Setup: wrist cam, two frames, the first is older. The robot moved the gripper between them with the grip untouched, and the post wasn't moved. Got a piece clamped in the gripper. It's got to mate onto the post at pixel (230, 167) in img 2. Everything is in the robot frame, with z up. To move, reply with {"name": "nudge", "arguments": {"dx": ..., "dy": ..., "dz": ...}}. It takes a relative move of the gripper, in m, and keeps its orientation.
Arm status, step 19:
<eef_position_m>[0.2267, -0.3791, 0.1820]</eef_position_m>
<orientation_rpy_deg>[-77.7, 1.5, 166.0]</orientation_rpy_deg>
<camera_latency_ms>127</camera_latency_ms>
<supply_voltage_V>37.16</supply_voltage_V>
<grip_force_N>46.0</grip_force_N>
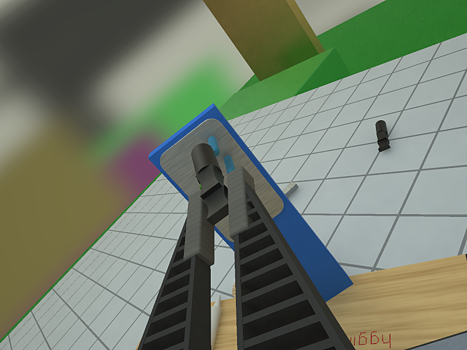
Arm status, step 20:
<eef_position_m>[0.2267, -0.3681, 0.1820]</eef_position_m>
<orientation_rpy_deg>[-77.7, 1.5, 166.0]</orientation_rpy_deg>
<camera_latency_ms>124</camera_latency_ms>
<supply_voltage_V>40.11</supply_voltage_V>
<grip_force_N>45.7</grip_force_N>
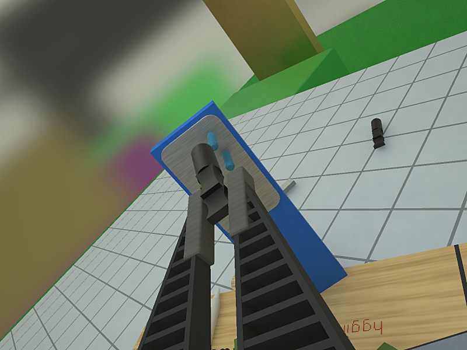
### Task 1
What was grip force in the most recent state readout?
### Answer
45.7 N
